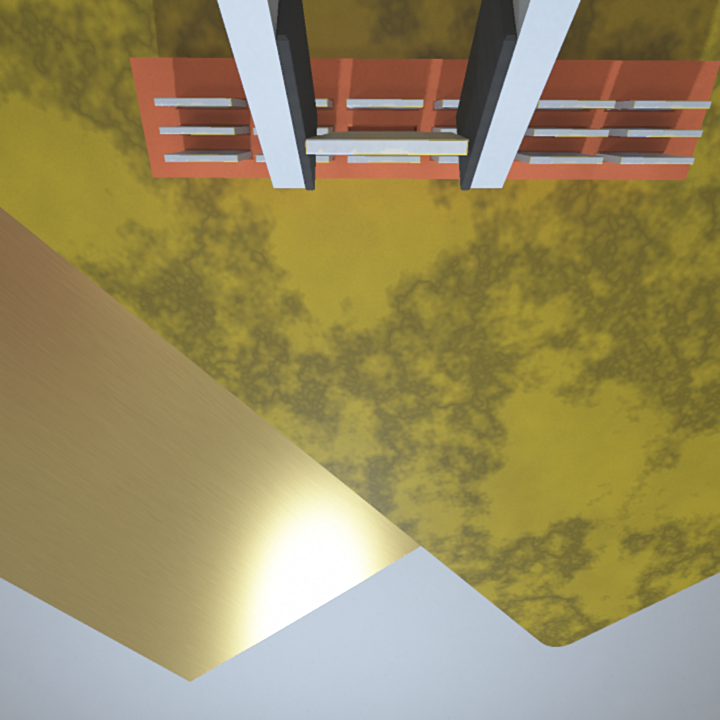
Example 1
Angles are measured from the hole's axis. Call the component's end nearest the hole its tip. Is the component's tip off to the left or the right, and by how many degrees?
The right, 4°
